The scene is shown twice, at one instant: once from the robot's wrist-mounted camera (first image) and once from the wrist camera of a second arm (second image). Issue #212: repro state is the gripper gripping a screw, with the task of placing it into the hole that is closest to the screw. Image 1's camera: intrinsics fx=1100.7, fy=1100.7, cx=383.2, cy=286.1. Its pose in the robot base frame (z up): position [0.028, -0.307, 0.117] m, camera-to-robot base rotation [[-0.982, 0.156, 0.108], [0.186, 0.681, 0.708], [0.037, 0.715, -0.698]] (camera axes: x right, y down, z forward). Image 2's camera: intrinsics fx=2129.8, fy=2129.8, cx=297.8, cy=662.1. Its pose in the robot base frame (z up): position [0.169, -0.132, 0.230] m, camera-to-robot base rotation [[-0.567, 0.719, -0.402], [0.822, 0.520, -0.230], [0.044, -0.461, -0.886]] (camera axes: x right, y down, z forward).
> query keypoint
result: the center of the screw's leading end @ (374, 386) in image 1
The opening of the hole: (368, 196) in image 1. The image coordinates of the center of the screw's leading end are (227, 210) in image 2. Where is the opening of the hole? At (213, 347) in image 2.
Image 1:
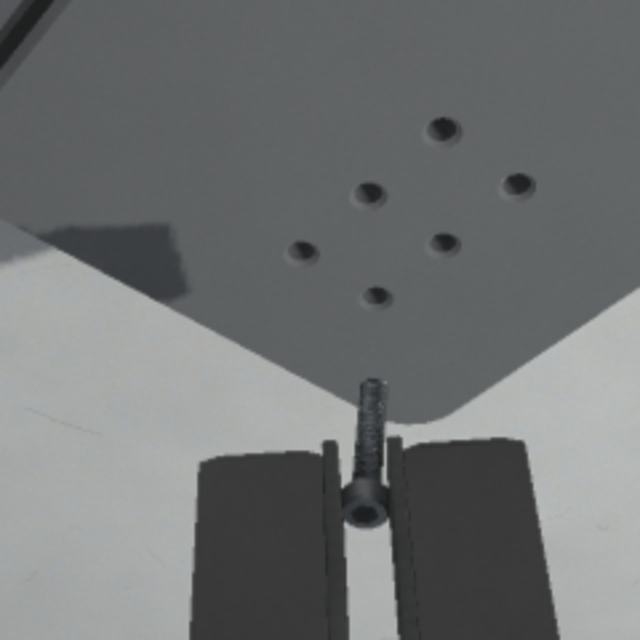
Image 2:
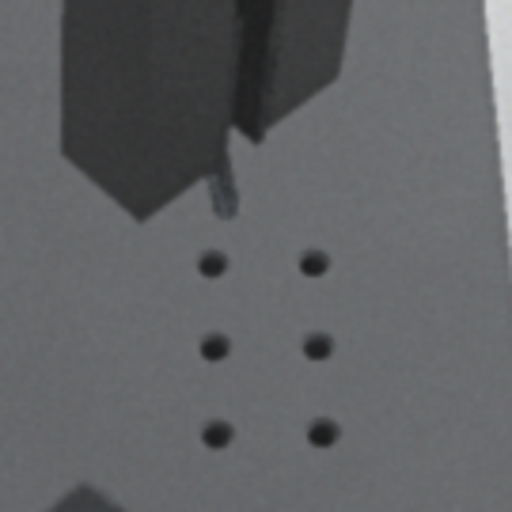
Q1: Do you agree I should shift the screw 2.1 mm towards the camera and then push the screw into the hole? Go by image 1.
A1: No. Tilt the screw's back end 4 degrees right and 9 degrees away from the camera, pivoting on its tip. Then make that move, and slide it straight in.
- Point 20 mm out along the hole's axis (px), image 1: (373, 318)
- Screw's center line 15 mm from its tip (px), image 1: (366, 493)
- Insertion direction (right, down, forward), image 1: [-0.04, -0.72, 0.70]
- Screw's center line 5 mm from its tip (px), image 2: (220, 178)
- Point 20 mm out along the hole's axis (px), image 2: (214, 243)
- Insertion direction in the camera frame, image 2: [-0.04, 0.46, 0.89]
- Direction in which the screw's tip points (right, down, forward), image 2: [0.13, 0.51, 0.85]
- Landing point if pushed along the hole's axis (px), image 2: (224, 358)
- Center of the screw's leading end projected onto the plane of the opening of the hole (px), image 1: (367, 209)
